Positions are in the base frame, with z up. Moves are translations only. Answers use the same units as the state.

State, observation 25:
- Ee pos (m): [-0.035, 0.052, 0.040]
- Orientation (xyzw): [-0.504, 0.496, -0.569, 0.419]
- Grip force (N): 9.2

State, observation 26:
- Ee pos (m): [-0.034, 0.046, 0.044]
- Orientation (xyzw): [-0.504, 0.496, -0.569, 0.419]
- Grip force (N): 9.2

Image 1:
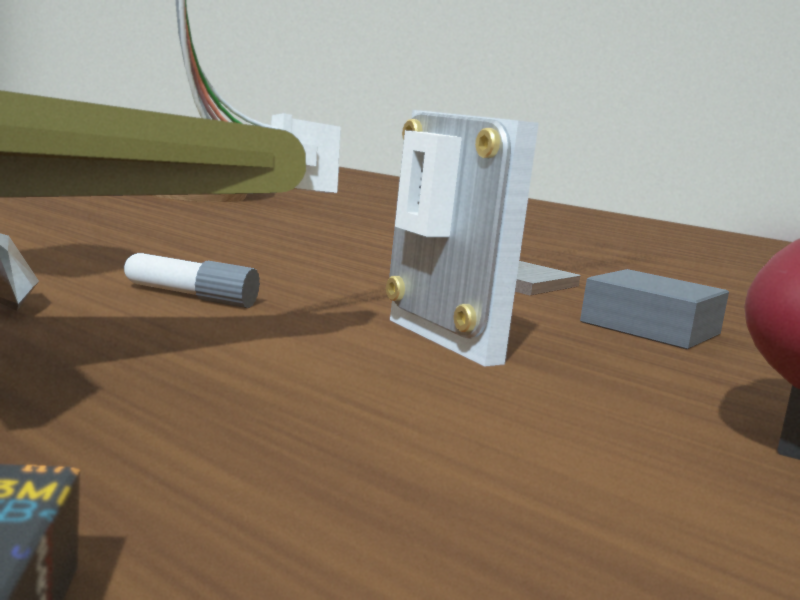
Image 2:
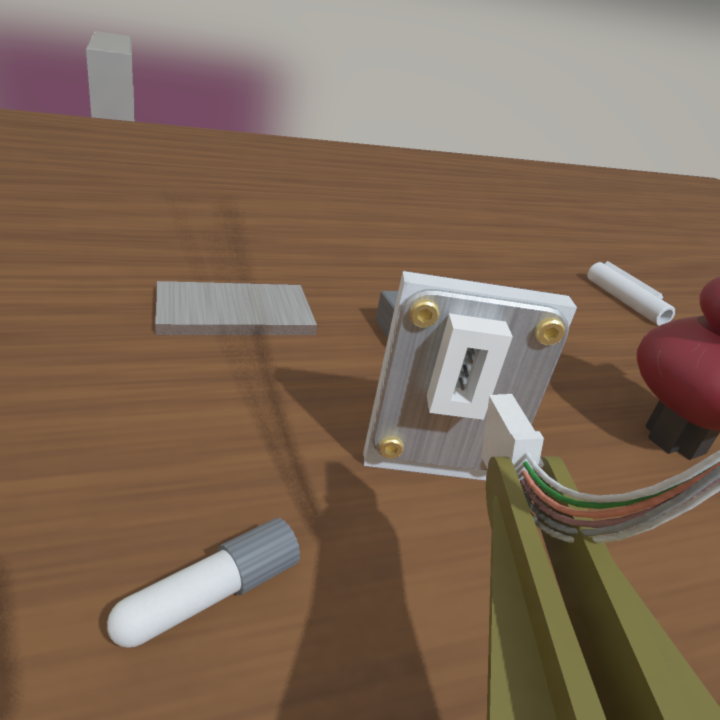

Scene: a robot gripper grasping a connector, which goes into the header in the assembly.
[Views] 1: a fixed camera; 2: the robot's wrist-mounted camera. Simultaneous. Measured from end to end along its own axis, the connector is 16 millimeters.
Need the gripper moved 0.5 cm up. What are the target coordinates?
[-0.034, 0.046, 0.049]
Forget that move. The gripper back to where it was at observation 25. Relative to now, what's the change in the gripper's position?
[-0.001, 0.006, -0.004]
